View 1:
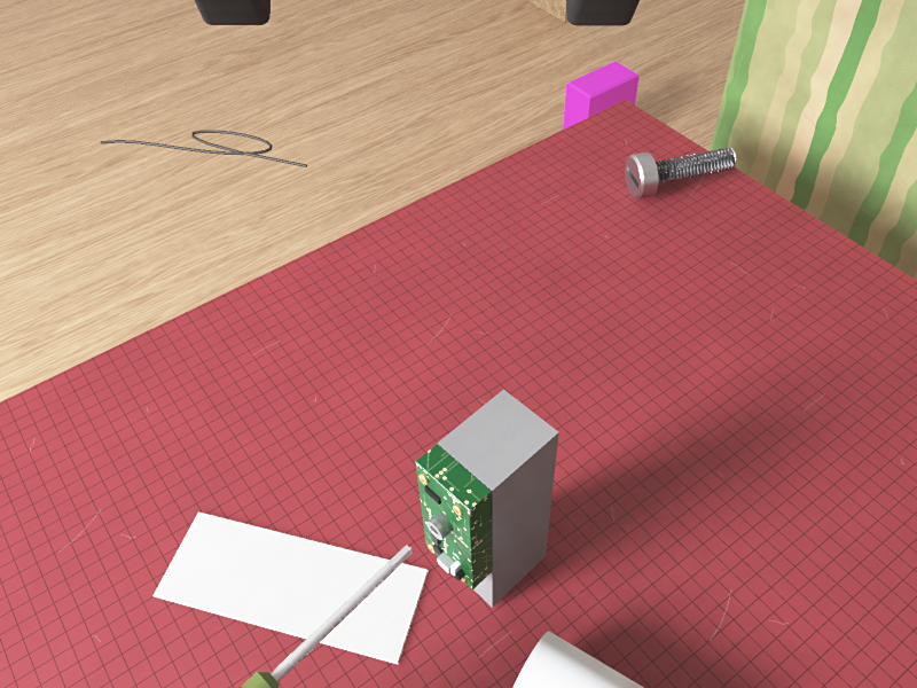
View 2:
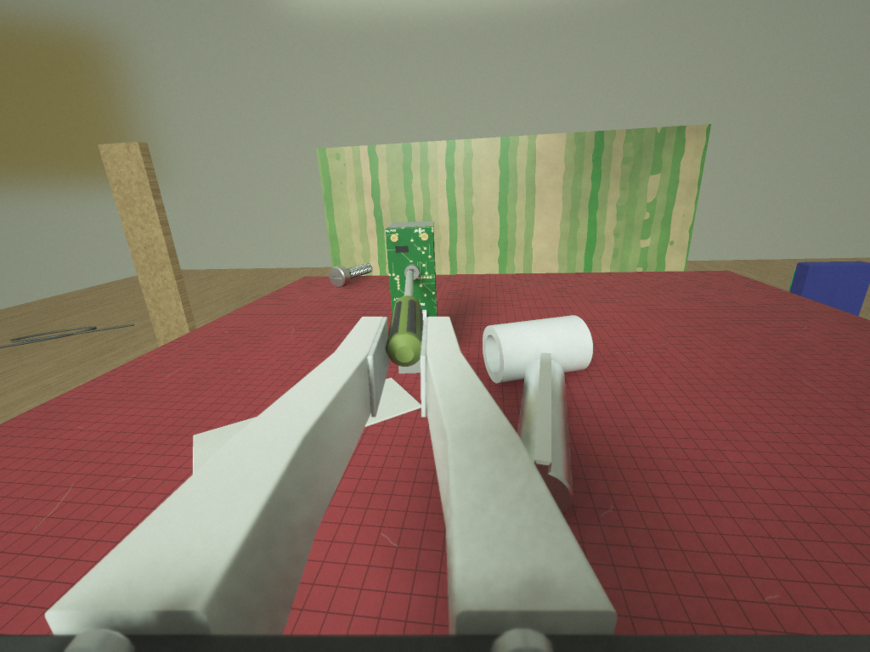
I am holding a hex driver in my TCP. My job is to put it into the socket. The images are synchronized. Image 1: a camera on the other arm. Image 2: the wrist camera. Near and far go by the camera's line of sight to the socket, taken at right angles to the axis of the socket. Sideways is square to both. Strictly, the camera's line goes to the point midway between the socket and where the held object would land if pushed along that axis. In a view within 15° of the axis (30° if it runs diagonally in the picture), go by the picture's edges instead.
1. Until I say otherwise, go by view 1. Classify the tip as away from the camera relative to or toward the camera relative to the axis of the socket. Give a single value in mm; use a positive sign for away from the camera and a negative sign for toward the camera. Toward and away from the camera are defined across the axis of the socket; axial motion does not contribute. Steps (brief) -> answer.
View 1: tip at (409, 548), socket at (434, 530)
View 2: tip at (410, 273), socket at (411, 272)
Let g be the gap along the axis, d the offset away from view 1's camera, and s the offset downward in view 1
s ≈ -1.1 mm
In view 1 it looks 11.5 mm out along the axis: 0.96 g + 0.28 d = 11.5
In view 2 it looks 0.5 mm out along the axis: 0.21 g + 0.97 d + 0.08 s = 0.5
Solving: g = 12.6 mm, d = -2.1 mm
Answer: -2.1
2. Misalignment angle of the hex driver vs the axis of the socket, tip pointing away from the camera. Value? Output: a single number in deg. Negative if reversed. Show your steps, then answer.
If it were straight, the hex driver would be seen about 75° from end-on
It's seen about 75° from end-on
Its tail end leans 75 - 75 = 0°
Answer: 0
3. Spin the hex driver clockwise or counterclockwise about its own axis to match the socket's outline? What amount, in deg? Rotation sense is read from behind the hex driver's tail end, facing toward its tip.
Unclear from this view: somewhere between 23° clockwise and 13° counterclockwise. A closer look or another angle would help.
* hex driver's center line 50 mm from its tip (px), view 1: (311, 642)
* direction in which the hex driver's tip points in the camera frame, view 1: [0.69, -0.57, 0.45]
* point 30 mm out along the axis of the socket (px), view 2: (408, 283)
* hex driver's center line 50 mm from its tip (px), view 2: (408, 295)
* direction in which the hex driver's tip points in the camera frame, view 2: [-0.05, -0.34, 0.94]
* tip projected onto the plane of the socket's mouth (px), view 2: (411, 269)
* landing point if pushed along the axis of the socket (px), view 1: (433, 527)
